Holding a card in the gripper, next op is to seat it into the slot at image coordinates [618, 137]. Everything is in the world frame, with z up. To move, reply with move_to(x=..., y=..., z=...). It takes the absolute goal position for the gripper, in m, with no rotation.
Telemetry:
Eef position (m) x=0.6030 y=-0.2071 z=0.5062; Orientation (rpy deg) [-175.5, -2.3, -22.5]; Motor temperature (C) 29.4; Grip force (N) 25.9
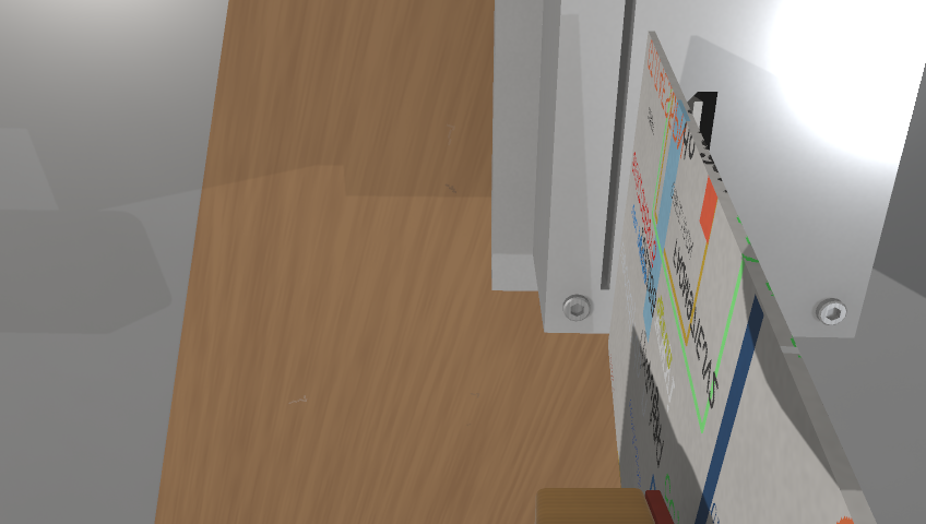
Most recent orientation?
[-175.5, -2.3, -22.5]
